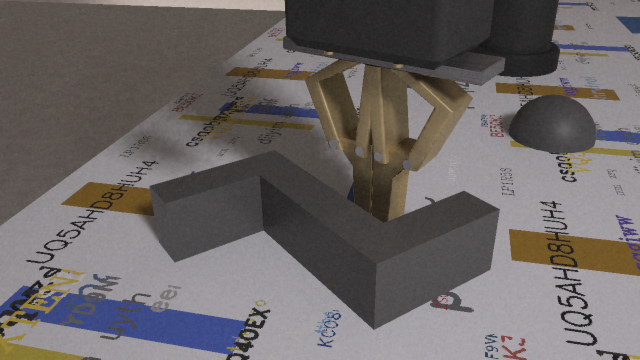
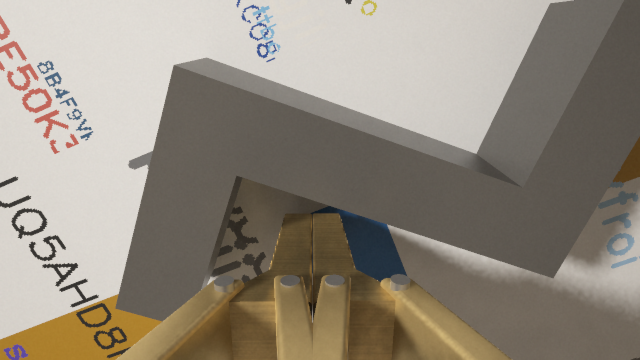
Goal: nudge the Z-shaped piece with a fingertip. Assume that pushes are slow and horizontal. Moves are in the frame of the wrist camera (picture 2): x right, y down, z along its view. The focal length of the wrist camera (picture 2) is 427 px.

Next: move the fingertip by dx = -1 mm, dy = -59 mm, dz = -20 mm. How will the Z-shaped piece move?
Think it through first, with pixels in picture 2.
The push goes from (312, 237) to (306, 46).
In picture 2, it goes mostly up.
The center of mass is at (372, 163). Projected to the push's height, it's at (369, 155).
The push's line passes left of the center of mass.
Pushing up, left of the center of mass, turns it clockwise.
Answer: It slides, and turns clockwise by about 30° (seen from above).
